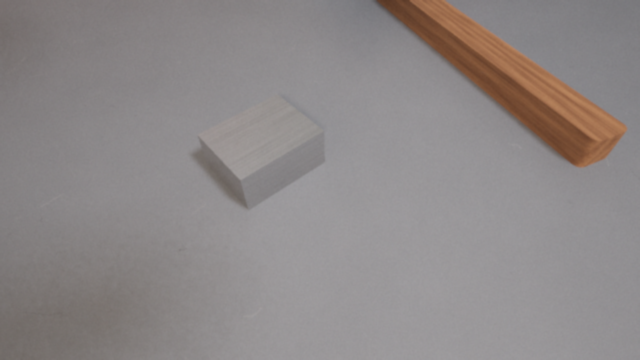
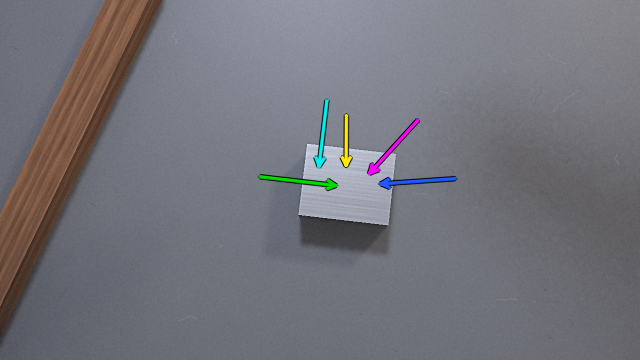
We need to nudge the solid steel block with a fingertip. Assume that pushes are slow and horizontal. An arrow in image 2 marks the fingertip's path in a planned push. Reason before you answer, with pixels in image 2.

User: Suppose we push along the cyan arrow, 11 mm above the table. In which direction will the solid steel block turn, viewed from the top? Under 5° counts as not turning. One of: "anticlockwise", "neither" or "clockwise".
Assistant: Center of mass: [346, 187]
Path: [326, 100] to [319, 166]
Looking along the push, its line passes 14 mm right of the center of mass.
Pushing on the right turns it counterclockwise.
Answer: anticlockwise
